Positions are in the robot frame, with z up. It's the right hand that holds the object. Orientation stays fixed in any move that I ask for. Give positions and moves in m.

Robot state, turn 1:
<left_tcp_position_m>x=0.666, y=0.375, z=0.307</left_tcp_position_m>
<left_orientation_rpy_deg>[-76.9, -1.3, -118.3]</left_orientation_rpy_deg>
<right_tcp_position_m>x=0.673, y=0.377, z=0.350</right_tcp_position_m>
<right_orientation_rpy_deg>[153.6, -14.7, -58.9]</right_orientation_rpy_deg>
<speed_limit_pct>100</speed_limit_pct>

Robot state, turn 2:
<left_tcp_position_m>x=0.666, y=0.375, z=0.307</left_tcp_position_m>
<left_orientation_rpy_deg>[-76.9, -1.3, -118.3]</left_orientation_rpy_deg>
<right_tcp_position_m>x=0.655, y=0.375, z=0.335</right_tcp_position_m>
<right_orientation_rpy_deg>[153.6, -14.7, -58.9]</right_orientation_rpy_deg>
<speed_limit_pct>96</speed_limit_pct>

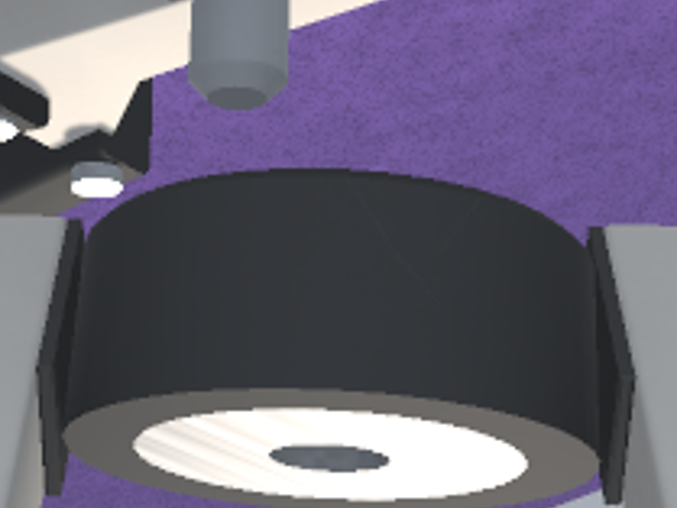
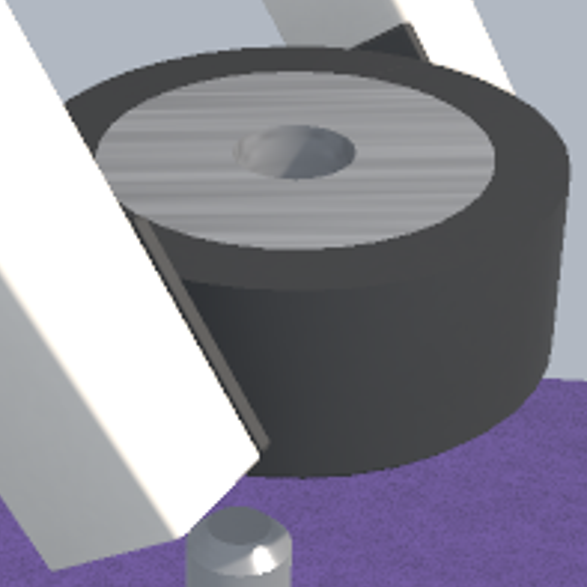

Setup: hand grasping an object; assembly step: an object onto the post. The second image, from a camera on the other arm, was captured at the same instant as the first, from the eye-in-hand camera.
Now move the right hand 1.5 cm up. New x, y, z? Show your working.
Now at x=0.655, y=0.375, z=0.335
Move by x=0.000, y=0.000, z=0.015
x: 0.655 + 0.000 = 0.655
y: 0.375 + 0.000 = 0.375
z: 0.335 + 0.015 = 0.350
So: x=0.655, y=0.375, z=0.350
